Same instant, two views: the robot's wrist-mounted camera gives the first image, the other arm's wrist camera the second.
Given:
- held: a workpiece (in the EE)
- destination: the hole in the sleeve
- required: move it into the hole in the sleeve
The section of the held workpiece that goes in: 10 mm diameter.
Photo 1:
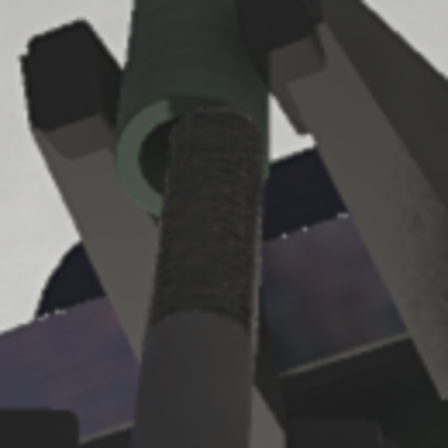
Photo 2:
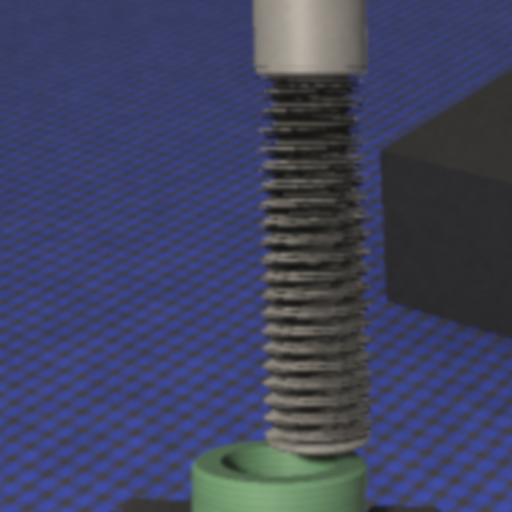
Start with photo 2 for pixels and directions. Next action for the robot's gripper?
Shift the workpiece 4 mm to the left and 1 mm toward the viewer. Then guide it straight in.
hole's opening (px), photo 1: x=191, y=160
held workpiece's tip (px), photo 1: x=218, y=145
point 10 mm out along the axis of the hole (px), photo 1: x=187, y=217
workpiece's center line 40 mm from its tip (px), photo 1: x=193, y=406
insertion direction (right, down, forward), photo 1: [0.00, -0.63, 0.78]
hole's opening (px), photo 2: x=279, y=460
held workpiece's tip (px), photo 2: x=318, y=442
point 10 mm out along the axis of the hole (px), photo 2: x=279, y=352
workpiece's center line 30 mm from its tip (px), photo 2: x=312, y=108
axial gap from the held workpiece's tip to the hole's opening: 1 mm
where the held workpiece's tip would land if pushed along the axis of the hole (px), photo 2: x=318, y=456
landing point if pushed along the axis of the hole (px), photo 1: x=218, y=138

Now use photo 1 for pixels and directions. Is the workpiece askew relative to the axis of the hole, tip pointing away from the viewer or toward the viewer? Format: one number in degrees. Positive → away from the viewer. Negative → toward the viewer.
0

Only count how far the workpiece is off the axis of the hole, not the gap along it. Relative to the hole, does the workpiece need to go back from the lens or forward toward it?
Back from the lens, 3 mm.

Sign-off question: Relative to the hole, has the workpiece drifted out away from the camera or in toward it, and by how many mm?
In toward the camera, 3 mm

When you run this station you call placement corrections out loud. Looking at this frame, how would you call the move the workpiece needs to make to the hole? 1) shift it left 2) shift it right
1

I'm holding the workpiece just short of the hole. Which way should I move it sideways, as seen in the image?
Left.
